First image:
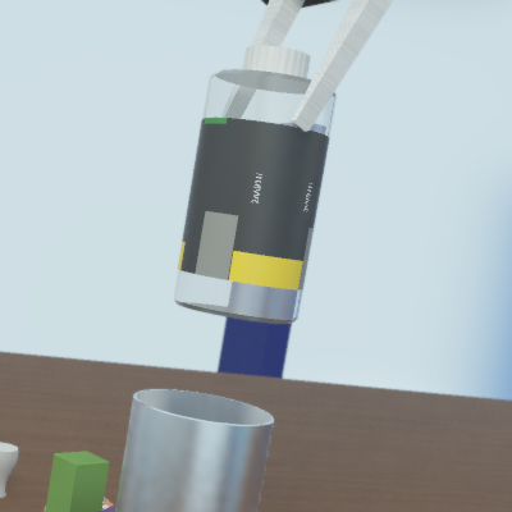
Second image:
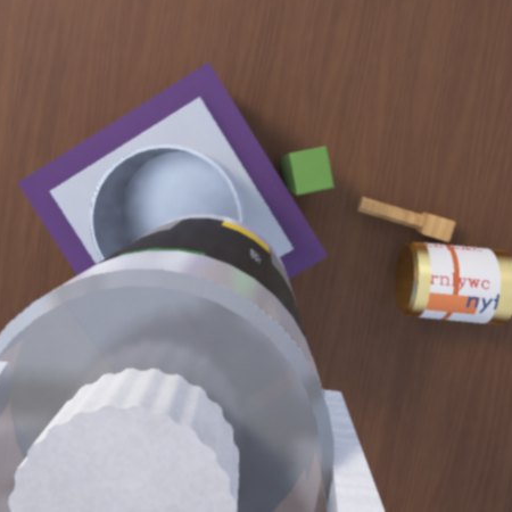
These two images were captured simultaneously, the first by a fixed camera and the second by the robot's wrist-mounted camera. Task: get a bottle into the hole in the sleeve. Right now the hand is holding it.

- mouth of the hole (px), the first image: (203, 406)
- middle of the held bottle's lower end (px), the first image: (234, 312)
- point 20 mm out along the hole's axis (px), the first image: (211, 356)
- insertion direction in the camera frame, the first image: [-0.16, 0.98, 0.10]
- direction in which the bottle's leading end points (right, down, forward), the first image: [-0.16, 0.98, 0.10]
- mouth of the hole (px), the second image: (165, 221)
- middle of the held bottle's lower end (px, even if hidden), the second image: (204, 299)
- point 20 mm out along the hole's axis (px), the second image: (156, 226)
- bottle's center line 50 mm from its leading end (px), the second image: (184, 352)
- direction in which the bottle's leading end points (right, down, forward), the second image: [0.01, -0.07, 1.00]
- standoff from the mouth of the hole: 36.3 mm
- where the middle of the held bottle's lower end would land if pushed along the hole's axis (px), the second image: (213, 276)
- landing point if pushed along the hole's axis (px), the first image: (220, 396)

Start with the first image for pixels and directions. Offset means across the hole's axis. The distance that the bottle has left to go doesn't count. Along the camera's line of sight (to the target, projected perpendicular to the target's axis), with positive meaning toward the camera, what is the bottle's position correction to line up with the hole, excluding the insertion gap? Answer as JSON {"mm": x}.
{"mm": 26.6}

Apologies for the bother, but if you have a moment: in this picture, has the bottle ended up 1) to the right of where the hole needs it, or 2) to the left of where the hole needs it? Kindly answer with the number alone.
1

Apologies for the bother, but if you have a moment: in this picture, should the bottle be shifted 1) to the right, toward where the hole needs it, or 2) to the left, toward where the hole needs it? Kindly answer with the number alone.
2

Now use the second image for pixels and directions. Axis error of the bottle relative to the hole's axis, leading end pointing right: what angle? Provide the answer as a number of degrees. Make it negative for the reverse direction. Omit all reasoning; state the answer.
0

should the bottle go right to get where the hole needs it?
no
